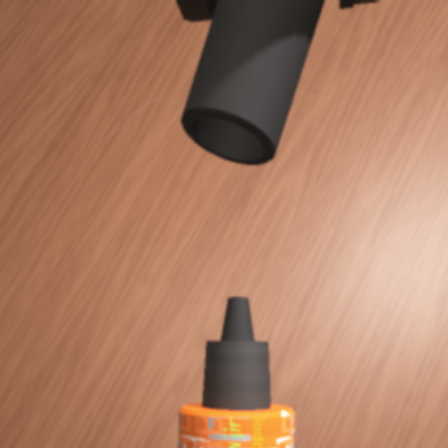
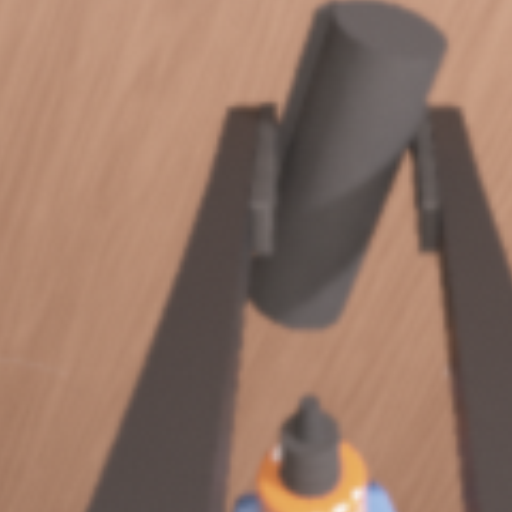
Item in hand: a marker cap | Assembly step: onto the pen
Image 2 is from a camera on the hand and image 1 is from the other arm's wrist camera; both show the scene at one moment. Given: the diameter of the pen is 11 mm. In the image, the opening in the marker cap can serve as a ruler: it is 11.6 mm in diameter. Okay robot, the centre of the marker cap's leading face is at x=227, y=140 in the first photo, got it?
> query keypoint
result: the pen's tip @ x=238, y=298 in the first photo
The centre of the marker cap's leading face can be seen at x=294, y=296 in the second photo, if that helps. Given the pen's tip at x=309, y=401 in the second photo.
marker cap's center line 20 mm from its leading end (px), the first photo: x=268, y=12
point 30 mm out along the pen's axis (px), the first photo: x=241, y=106
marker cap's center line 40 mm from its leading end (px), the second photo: x=377, y=67
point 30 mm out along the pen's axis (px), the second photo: x=305, y=256
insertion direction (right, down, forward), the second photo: [0.00, 0.83, 0.56]
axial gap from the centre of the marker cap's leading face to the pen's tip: 23.9 mm
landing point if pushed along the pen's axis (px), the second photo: x=297, y=410
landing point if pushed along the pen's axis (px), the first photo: x=225, y=296

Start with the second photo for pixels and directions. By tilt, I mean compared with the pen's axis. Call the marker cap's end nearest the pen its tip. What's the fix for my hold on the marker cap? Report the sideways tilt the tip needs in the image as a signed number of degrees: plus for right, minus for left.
17°

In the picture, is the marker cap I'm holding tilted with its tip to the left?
Yes

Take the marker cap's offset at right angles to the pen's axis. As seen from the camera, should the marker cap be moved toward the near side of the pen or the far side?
far

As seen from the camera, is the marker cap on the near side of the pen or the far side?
near

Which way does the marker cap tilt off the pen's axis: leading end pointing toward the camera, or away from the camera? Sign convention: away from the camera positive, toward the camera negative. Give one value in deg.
-1

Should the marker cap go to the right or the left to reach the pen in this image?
The right

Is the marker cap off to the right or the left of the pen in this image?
The left

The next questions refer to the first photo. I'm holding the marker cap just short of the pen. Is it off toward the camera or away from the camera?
It's off toward the camera.

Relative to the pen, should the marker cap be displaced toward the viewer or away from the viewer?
Away from the viewer
